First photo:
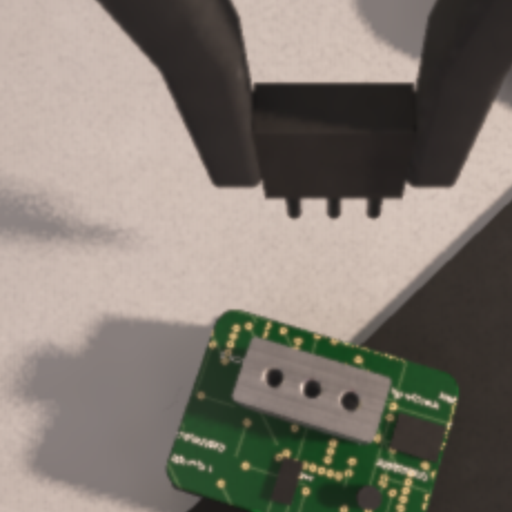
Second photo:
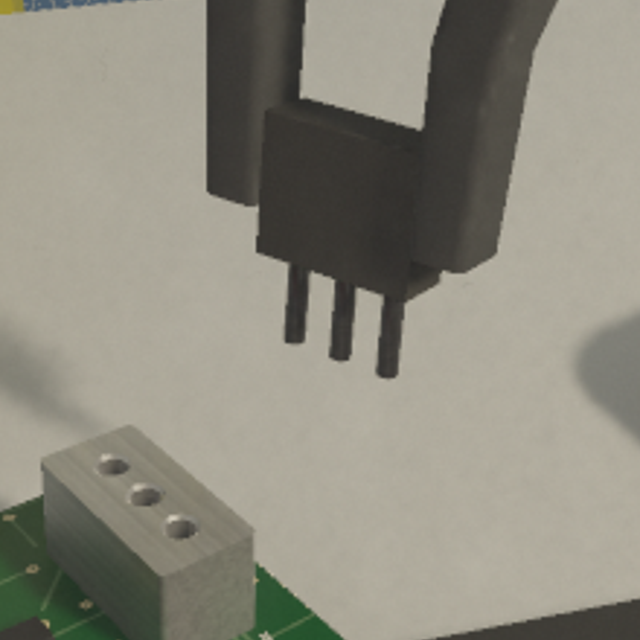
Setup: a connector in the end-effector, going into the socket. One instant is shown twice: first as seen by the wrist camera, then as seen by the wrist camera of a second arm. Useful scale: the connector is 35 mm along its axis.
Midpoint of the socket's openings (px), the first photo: (312, 389)
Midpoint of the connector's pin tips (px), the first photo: (333, 212)
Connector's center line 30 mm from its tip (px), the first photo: (333, 125)
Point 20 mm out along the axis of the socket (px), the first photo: (309, 374)
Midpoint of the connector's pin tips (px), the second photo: (339, 356)
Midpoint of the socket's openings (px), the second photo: (145, 494)
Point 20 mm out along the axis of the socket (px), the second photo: (141, 357)
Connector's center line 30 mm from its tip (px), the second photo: (356, 158)
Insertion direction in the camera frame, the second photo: [-0.09, 0.90, 0.42]
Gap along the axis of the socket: 4 mm
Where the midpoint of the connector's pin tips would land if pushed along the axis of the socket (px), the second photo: (338, 382)
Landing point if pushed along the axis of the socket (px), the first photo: (333, 219)
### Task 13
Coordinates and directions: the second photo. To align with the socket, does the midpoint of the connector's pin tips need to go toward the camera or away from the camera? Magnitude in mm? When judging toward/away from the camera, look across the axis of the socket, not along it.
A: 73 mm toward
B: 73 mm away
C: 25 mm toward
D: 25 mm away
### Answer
C
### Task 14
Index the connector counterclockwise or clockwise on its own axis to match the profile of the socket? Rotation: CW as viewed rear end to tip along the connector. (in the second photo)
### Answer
Clockwise
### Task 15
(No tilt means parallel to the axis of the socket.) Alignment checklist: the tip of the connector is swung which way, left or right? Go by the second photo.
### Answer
left
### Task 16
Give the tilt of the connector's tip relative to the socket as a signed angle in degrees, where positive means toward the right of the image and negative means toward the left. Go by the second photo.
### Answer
-3°
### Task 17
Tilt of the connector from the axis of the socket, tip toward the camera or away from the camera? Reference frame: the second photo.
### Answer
Toward
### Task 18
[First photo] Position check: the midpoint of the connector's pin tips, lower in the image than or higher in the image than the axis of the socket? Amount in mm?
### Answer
Higher, 36 mm
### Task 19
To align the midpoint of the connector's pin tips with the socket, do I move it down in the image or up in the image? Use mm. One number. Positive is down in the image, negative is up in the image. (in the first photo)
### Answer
+36
